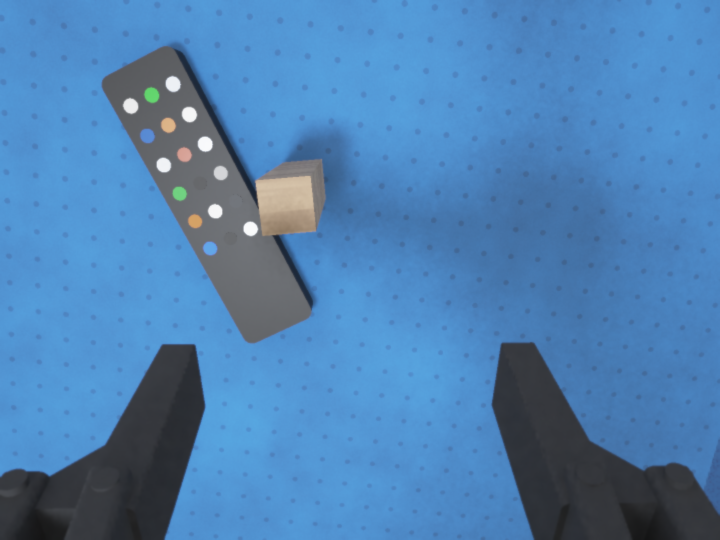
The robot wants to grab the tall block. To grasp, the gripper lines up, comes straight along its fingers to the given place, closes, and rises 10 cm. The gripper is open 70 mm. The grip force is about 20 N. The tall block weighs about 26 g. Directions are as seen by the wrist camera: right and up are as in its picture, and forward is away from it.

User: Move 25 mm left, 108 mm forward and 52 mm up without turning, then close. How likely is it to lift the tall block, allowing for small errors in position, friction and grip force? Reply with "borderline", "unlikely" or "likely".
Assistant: likely

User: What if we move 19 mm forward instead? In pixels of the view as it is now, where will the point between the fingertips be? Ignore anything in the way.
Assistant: [350, 363]

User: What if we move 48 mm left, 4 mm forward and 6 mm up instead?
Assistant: [154, 350]
